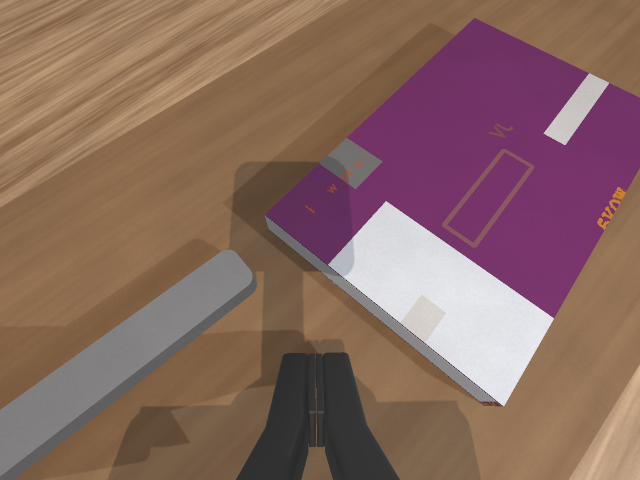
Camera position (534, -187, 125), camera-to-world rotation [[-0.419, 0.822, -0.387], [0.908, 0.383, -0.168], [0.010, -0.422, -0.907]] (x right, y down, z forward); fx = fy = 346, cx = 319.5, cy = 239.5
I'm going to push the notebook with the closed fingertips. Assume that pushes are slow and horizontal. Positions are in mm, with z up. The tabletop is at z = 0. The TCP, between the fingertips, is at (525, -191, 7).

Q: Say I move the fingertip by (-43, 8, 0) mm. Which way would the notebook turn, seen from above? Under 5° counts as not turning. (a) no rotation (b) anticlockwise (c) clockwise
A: a
